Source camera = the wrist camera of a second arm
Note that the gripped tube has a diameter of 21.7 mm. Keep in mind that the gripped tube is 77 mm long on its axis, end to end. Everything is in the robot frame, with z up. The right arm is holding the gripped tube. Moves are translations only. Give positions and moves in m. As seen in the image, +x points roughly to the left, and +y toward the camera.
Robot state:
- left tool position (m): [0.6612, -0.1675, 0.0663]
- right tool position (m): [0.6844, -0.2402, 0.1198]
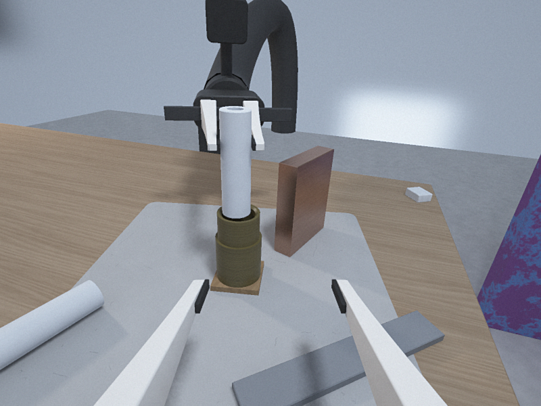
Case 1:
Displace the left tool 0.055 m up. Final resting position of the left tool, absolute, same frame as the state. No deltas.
[0.6612, -0.1675, 0.1213]
